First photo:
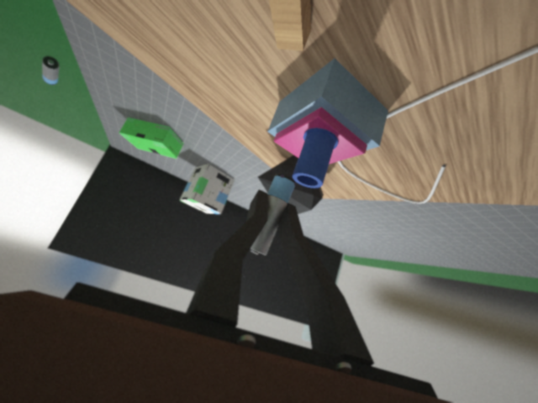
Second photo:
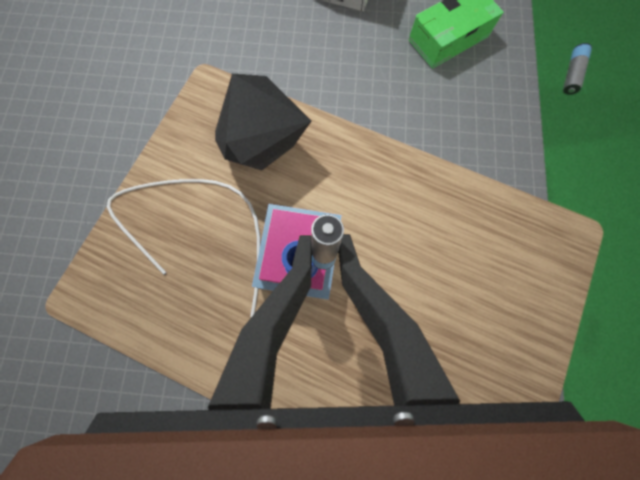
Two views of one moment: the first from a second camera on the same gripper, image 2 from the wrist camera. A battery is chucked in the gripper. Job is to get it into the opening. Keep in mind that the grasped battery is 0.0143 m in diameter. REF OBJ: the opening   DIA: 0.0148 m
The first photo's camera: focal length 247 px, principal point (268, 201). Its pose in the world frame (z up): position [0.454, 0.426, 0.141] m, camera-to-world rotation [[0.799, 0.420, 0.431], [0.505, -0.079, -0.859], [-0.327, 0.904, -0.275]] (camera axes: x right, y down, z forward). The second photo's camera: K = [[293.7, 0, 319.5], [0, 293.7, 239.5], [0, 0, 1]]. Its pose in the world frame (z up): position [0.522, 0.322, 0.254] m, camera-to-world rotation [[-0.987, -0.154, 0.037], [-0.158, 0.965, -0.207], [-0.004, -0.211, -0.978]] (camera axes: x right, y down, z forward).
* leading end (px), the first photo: (286, 178)
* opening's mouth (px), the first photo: (307, 180)
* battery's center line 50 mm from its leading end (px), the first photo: (255, 250)
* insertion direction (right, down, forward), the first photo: [0.33, -0.90, 0.28]
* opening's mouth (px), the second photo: (298, 256)
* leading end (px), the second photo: (323, 258)
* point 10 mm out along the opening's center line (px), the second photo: (297, 254)
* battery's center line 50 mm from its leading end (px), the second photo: (327, 229)
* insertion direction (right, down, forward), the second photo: [0.00, 0.21, 0.98]
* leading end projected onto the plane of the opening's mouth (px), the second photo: (323, 259)
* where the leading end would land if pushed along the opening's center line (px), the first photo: (288, 170)
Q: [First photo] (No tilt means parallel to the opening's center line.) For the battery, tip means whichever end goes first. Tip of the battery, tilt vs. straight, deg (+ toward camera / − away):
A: 5°
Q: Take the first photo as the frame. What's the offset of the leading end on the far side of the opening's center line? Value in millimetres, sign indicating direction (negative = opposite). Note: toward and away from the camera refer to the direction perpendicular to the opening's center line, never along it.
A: -8
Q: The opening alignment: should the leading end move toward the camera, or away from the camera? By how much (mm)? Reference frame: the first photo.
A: away, 8 mm
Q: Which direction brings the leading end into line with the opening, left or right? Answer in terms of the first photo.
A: right
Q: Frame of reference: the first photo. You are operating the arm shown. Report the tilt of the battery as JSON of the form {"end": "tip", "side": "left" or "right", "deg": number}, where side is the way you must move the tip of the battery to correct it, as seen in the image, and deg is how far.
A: {"end": "tip", "side": "left", "deg": 4}
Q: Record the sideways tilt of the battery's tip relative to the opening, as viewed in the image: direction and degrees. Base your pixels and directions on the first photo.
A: Right, 4°
